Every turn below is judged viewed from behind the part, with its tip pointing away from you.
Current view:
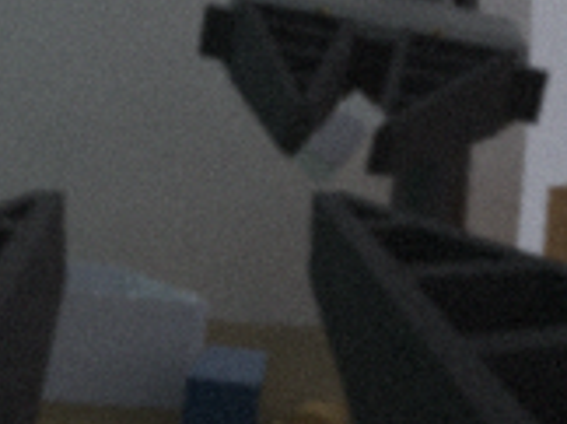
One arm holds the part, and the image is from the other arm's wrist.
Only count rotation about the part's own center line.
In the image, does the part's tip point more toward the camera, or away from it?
toward
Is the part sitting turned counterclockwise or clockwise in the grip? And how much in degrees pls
counterclockwise, 30.9°
